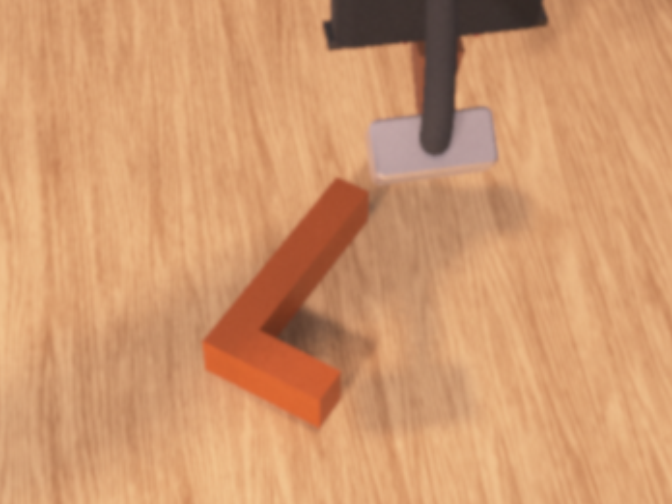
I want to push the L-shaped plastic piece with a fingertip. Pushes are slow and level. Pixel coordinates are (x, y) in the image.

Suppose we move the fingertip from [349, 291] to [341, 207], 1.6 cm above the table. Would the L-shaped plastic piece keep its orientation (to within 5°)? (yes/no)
no
